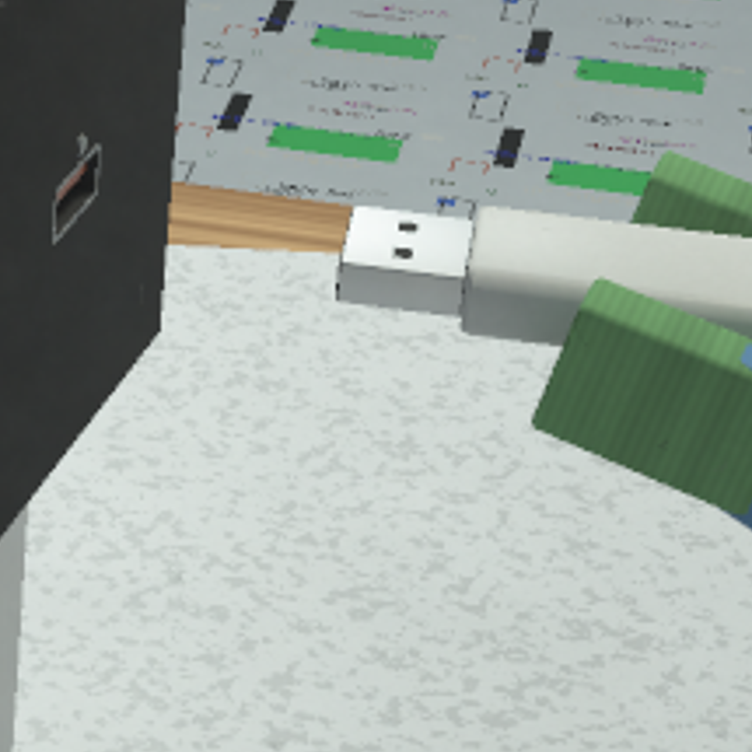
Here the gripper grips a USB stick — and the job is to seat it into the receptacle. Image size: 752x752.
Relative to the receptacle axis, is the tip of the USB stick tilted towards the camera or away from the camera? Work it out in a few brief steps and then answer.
If it were straight, the USB stick would be seen about 78° from end-on
It's seen about 87° from end-on
Its back end leans 87 - 78 = 9° away from the camera, so its tip points towards the camera
Answer: towards

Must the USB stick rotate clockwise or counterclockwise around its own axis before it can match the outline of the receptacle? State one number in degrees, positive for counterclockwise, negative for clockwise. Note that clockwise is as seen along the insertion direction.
-4

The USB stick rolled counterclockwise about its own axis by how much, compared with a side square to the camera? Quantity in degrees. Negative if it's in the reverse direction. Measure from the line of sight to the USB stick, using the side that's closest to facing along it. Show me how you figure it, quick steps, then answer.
Across its tip, its midline runs from [341, 272] to [345, 232]
Square to the camera, that would run from [340, 275] to [346, 230]
So it's rolled about 29° counterclockwise
Answer: 29

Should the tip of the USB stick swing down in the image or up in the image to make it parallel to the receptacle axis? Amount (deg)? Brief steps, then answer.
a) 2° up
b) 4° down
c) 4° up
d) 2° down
Tip at [343, 252]
30 mm back along its center line: [662, 292]
If it were straight, that would be at [656, 314]
The difference has a component of 22.2 px up in the image
At about 10.56 px/mm, that's 22.2 / 10.56 = 2.1 mm
Its back end leans asin(2.1 / 30) = 4° that way, so its tip points down in the image
Answer: c
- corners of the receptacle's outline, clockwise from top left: [98, 147], [95, 191], [54, 238], [56, 193]
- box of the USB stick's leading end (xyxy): [334, 203, 352, 302]
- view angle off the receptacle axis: 74°
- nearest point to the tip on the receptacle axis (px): [346, 245]
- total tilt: 10°
